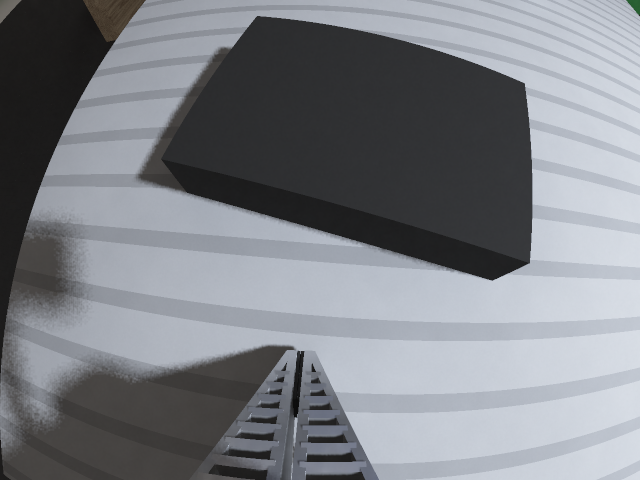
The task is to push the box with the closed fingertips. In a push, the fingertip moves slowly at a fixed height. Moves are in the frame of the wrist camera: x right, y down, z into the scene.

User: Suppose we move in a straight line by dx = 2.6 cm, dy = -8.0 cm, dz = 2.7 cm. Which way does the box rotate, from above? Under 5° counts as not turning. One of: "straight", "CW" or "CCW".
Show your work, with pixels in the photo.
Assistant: The push goes from (301, 360) to (357, 175).
In the photo, it goes mostly up.
The center of mass is at (367, 124). Projected to the push's height, it's at (365, 136).
The push's line passes through the center of mass.
Pushing up, through the center of mass, slides it with almost no turn.
Answer: straight

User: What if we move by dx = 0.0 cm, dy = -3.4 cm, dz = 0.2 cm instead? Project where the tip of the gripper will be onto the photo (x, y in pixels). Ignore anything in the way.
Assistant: (300, 277)

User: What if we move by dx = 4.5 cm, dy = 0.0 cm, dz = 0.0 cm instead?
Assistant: (410, 357)

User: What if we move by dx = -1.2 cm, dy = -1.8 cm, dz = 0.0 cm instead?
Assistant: (271, 318)

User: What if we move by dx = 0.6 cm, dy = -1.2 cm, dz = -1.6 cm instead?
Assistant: (316, 345)
